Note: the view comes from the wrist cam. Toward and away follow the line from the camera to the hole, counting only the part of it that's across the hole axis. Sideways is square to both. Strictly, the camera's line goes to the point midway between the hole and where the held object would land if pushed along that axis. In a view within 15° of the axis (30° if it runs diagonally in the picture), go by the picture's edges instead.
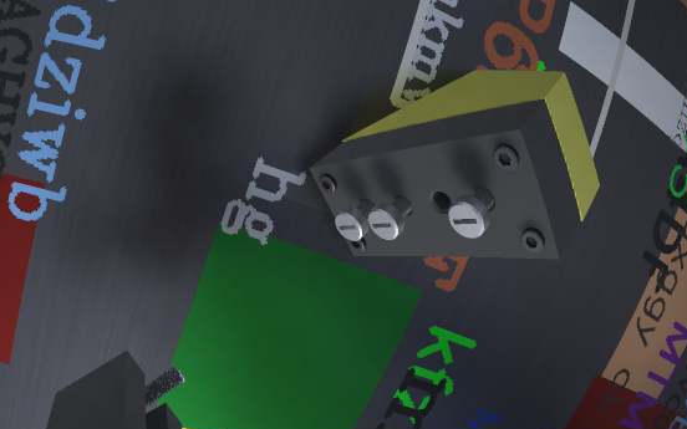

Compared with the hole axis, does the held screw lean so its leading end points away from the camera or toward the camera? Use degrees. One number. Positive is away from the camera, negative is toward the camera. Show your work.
If it were straight, the held screw would be seen about 76° from end-on
It's seen about 81° from end-on
Its back end leans 81 - 76 = 5° away from the camera, so its leading end points toward the camera
So: -5
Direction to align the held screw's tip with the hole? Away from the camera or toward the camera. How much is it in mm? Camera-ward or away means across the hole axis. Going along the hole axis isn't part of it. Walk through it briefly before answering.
Leading end at (179, 373), hole at (440, 202)
Gap along the axis ≈ 72.5 mm
Pushed straight in, it lands at (360, 211)
Its miss has a component of 64.9 px away from the camera
Scale that way ≈ 2.43 px/mm
Offset = 64.9 / 2.43 = 26.7 mm
So: 26.7 mm toward
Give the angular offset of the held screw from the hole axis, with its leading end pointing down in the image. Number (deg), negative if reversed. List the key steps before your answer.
Leading end at (179, 373)
10 mm back along its center line: (144, 396)
If it were straight, that would be at (148, 400)
The difference has a component of 5.3 px up in the image
At about 4.24 px/mm, that's 5.3 / 4.24 = 1.2 mm
Its back end leans asin(1.2 / 10) = 7° that way, so its leading end points down in the image
So: 7
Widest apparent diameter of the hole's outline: 21 px
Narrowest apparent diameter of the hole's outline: 15 px
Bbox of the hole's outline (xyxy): [431, 192, 449, 211]
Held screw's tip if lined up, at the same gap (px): (246, 397)
